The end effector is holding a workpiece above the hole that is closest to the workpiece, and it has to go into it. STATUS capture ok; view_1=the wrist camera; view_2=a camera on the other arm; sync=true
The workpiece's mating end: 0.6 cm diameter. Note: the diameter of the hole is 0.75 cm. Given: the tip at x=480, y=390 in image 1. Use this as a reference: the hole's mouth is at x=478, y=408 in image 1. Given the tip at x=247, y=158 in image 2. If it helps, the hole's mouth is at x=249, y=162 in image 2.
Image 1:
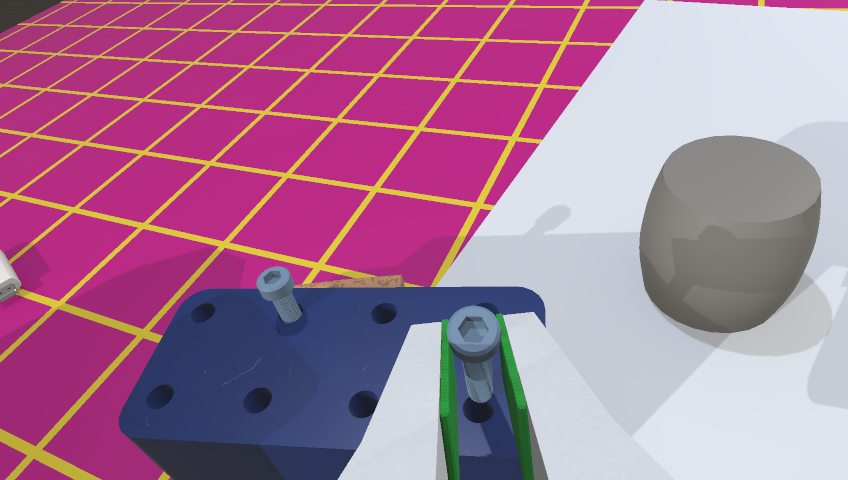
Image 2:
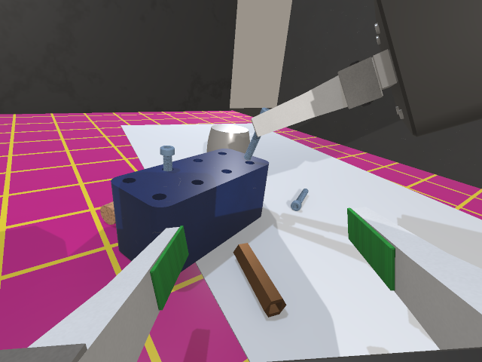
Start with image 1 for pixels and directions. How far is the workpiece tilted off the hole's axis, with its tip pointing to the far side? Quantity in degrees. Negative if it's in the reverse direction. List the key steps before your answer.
If it were straight, the workpiece would be seen about 32° from end-on
It's seen about 15° from end-on
Its top leans 32 - 15 = 17° to the near side, so its tip points to the far side
So: 17
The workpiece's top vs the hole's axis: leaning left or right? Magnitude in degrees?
right, 1 deg
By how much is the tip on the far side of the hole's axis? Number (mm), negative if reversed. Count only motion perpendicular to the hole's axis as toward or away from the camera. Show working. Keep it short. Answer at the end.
Image 1: tip at x=480, y=390, hole at x=478, y=408
Image 2: tip at x=247, y=158, hole at x=249, y=162
Let g be the gap along the axis, d the offset away from image 1's camera, and s the offset to the right in image 1
s ≈ 1.2 mm
In image 1 it looks 3.8 mm out along the axis: 0.5 g + 0.87 d - 0.01 s = 3.8
In image 2 it looks 3.0 mm out along the axis: 0.94 g + 0.12 d + 0.31 s = 3.0
Solving: g = 2.4 mm, d = 3.0 mm
So: 3.0
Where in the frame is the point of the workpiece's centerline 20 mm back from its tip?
x=477, y=365
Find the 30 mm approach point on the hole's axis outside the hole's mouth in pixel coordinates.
x=464, y=329
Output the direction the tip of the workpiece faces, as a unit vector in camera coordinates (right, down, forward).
[0.12, 0.49, 0.86]
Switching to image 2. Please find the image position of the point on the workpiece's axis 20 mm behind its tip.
x=257, y=135
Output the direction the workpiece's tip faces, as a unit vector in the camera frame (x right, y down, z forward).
[-0.36, 0.80, 0.47]
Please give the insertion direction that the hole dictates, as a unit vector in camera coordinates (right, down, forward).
[-0.10, 0.91, 0.40]
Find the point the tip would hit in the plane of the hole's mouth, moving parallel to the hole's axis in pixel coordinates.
x=246, y=161
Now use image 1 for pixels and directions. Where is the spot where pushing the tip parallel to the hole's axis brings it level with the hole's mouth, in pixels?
x=481, y=396
